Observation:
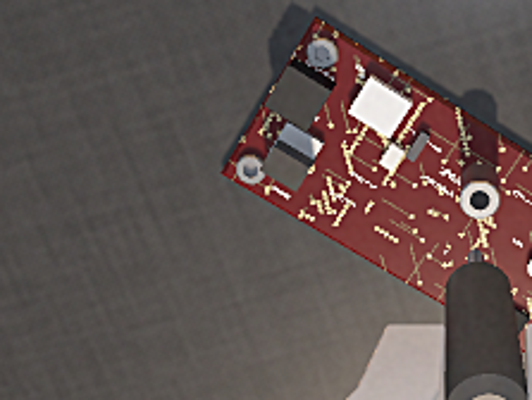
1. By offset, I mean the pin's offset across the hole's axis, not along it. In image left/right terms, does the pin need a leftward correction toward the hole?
No
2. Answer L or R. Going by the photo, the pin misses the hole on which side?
L
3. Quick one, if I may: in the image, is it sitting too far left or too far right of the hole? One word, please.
left
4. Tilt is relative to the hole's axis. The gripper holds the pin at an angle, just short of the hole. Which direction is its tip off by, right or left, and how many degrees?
Left, 2 degrees
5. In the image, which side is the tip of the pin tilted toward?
Left
